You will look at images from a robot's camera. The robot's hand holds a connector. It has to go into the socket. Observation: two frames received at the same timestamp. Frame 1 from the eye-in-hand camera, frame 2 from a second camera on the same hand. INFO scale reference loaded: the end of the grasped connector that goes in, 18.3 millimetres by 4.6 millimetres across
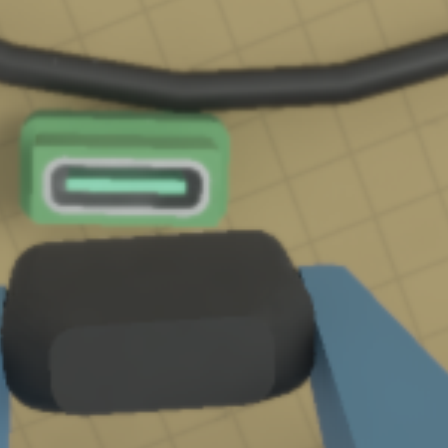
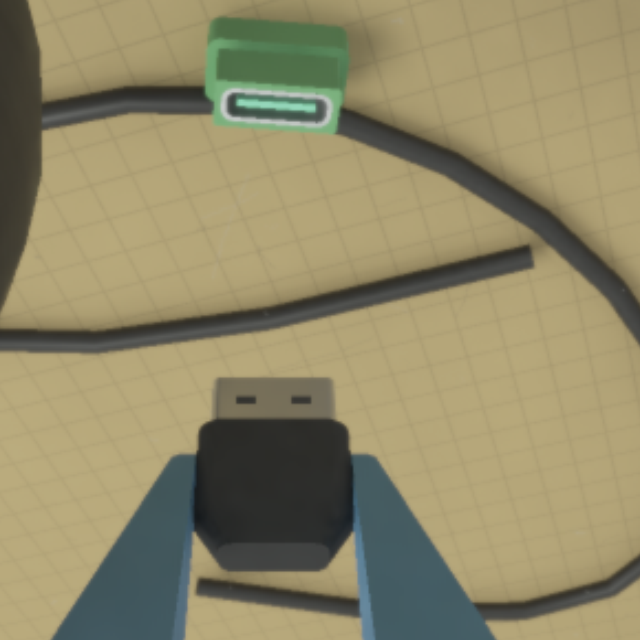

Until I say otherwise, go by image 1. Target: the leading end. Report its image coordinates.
x=146, y=261
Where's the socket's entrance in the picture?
x=126, y=186
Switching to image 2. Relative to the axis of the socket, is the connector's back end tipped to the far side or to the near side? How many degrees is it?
0°
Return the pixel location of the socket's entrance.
x=276, y=107
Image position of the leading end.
x=273, y=386
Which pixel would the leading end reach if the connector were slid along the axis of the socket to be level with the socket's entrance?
x=273, y=133
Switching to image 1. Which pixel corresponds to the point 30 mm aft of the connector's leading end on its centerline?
x=161, y=357
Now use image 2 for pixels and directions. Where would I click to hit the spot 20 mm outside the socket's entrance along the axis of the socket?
x=276, y=169
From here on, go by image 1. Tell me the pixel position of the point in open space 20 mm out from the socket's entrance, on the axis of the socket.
x=130, y=217
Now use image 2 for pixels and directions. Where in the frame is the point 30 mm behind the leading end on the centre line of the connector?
x=273, y=544
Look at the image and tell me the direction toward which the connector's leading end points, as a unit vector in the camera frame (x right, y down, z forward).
[0.00, -0.70, 0.72]
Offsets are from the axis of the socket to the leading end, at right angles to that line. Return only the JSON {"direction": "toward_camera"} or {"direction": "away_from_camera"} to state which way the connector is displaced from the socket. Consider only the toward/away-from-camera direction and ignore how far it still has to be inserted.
{"direction": "away_from_camera"}
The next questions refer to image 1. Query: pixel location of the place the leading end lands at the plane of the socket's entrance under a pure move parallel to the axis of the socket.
x=128, y=142
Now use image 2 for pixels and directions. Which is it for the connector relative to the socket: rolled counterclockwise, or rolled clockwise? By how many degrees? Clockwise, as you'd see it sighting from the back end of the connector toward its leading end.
Counterclockwise, 5°
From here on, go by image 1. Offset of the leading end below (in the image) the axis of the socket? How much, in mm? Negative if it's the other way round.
-5.6
